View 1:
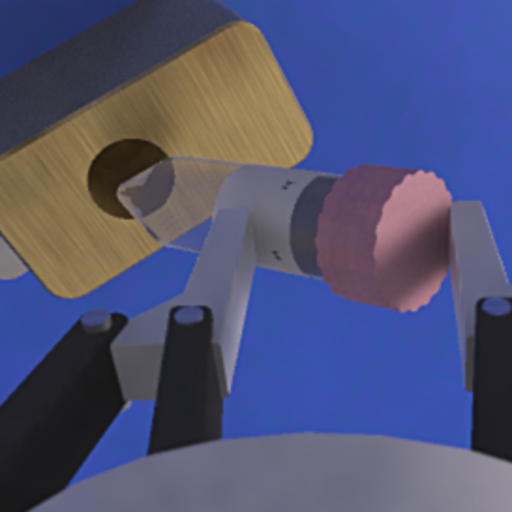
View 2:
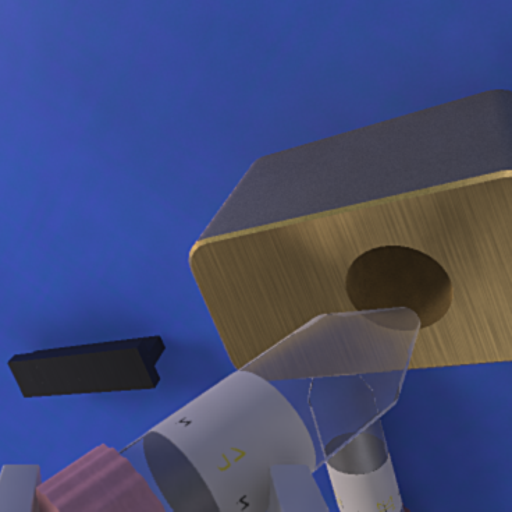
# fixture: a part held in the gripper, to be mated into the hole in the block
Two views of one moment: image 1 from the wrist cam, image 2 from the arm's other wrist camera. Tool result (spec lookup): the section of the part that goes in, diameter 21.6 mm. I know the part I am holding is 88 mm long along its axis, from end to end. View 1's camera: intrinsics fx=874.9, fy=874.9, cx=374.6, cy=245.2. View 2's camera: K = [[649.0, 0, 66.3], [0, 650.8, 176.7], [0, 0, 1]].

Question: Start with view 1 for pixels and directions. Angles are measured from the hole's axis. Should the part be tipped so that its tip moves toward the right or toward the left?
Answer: Its tip should move toward the right.

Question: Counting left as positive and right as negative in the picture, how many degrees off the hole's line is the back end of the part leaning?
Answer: -31°

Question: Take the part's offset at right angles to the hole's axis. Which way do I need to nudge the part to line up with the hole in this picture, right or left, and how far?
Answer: Right, 2.6 mm

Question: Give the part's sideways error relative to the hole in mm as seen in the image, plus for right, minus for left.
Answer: -2.6 mm

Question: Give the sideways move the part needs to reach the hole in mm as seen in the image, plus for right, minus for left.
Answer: +2.6 mm

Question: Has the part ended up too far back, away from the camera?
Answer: No

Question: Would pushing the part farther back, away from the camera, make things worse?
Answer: No
